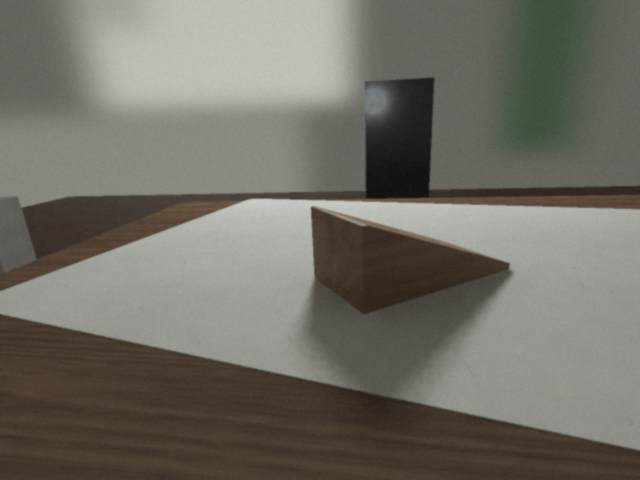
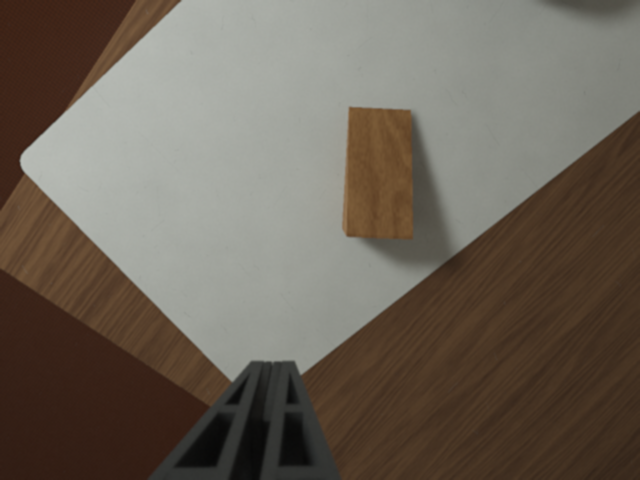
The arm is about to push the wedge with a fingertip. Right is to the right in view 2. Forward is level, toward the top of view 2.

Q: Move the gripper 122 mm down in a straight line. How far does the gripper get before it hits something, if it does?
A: All the way
